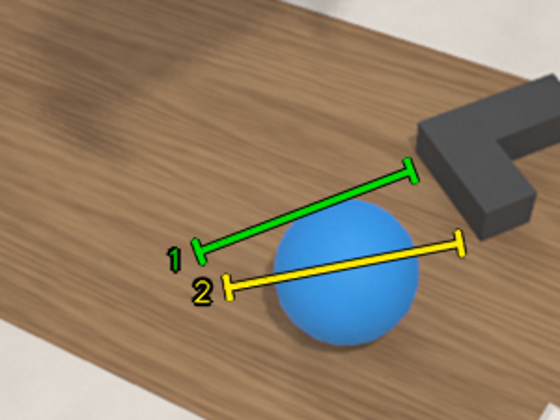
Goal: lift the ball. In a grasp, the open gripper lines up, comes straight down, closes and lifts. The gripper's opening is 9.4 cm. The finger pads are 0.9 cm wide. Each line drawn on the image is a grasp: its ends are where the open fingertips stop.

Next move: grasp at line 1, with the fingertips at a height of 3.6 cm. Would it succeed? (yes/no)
no
